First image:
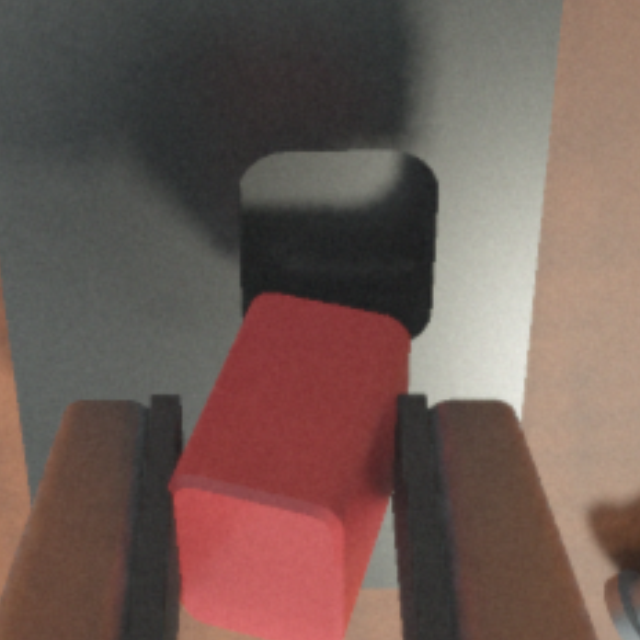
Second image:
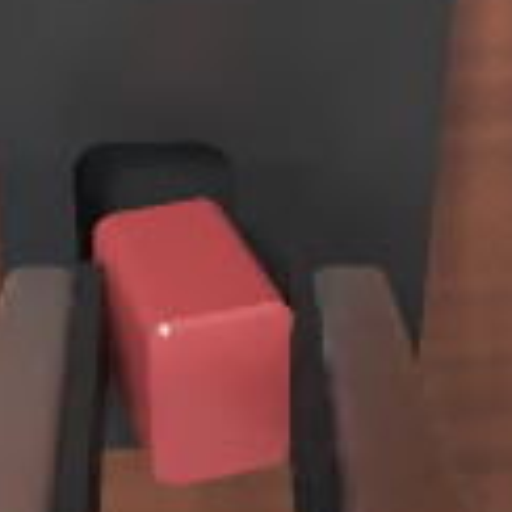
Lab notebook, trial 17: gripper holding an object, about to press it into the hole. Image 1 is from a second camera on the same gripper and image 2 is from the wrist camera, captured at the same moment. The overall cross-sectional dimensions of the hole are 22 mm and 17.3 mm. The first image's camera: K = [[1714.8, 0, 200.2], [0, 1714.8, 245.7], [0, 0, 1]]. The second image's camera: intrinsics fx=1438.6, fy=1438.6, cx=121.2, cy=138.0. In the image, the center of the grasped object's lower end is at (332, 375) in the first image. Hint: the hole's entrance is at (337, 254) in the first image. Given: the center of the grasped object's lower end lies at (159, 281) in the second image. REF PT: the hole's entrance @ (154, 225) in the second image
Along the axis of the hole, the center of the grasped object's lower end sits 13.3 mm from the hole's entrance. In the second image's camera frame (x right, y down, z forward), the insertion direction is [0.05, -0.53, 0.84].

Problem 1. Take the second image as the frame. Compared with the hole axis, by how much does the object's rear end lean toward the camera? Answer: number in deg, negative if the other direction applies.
7
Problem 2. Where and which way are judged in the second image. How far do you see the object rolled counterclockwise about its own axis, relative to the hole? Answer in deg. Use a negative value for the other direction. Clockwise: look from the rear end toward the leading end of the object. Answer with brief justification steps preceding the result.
Across its leading end, its midline runs from (101, 291) to (215, 270)
Matched to the hole, that would run from (101, 291) to (215, 270)
So it's rolled about 0°
So: 0
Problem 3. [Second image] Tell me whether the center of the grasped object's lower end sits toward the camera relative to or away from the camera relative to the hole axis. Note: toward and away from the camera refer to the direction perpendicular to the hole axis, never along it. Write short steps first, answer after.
The second image: leading end at (159, 281), hole at (154, 225)
The first image: leading end at (332, 375), hole at (337, 254)
Let g be the gap along the axis, d the offset away from the second image's camera, and s the offset to the right in the second image
s ≈ 0.8 mm
In the second image it looks 5.6 mm out along the axis: 0.58 g + 0.81 d = 5.6
In the first image it looks 10.1 mm out along the axis: 0.6 g - 0.79 d - 0.09 s = 10.1
Solving: g = 13.4 mm, d = -2.7 mm
So: Toward
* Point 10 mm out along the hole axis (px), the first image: (341, 326)
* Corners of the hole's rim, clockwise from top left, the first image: (236, 152), (441, 149), (430, 348), (242, 350)
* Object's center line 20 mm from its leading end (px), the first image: (258, 561)
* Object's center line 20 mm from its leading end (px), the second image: (221, 394)
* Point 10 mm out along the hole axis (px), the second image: (151, 281)
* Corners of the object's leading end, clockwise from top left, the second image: (97, 219), (214, 199), (216, 338), (105, 359)
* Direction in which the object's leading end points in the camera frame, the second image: [-0.26, -0.42, 0.87]
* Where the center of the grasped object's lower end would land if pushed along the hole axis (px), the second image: (162, 206)
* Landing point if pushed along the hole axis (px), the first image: (327, 278)
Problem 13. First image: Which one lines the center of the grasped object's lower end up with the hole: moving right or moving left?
Right
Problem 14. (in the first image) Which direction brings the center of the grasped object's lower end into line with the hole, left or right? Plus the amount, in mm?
Right, 1.0 mm
